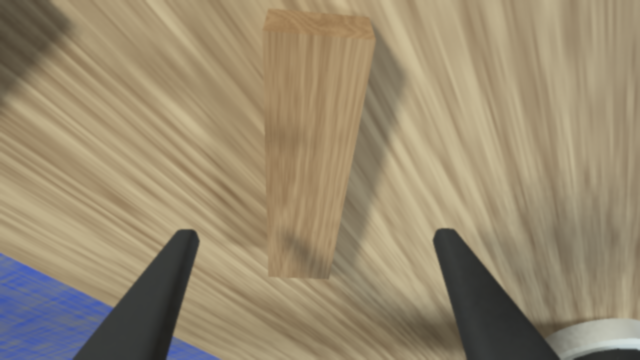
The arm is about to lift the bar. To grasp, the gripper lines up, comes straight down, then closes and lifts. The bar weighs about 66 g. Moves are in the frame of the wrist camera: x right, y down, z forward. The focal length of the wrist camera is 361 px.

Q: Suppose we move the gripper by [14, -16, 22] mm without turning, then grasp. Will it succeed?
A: No.
